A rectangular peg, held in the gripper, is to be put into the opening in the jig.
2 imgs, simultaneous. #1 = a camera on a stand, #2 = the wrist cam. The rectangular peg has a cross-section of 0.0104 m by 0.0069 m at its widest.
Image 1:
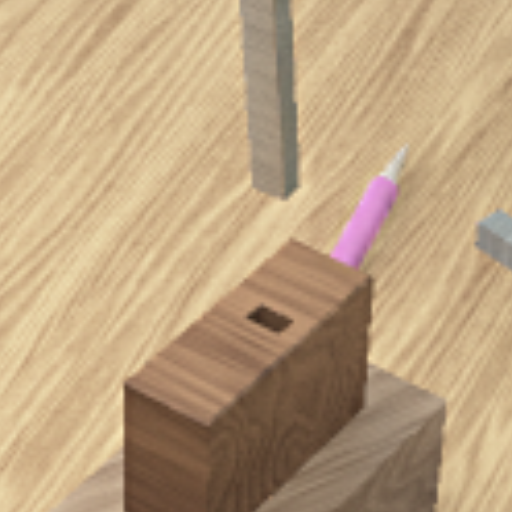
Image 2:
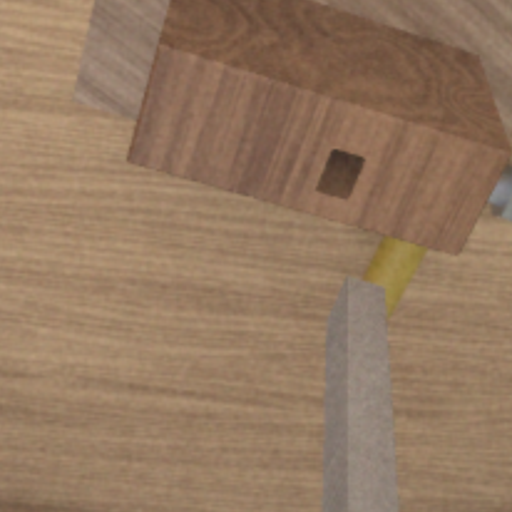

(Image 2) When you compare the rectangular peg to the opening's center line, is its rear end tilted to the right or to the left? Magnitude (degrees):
2° left

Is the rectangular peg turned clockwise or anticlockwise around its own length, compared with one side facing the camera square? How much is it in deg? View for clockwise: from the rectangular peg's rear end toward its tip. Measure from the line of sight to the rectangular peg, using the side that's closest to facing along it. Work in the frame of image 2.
21° clockwise

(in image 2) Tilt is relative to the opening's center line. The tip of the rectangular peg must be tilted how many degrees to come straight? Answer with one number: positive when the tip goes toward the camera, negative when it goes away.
+4°

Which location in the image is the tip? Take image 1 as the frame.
[276, 187]

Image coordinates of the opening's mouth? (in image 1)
[270, 318]

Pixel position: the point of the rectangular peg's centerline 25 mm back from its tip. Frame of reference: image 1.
[271, 107]

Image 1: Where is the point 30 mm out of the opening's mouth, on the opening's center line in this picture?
[273, 229]

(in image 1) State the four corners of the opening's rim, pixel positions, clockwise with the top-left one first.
[245, 317], [261, 303], [294, 319], [278, 334]

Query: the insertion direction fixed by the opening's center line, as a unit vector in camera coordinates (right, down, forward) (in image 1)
[-0.03, 0.72, 0.70]

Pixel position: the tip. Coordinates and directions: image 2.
[355, 305]

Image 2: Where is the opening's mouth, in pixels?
[340, 175]

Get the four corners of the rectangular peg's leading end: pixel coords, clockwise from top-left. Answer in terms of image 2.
[346, 275], [385, 287], [363, 334], [325, 323]

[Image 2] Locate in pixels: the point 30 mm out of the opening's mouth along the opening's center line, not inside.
[346, 261]

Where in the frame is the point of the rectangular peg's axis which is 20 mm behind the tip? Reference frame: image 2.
[356, 379]

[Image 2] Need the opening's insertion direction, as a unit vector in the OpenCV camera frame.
[-0.01, -0.59, 0.81]

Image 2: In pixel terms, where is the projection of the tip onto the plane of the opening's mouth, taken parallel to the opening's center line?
[345, 175]

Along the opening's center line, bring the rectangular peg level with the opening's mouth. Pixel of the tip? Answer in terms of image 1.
[271, 316]

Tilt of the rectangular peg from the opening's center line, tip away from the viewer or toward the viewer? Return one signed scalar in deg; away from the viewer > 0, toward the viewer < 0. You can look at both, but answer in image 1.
1

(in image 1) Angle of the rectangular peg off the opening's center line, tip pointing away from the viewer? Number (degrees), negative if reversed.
1
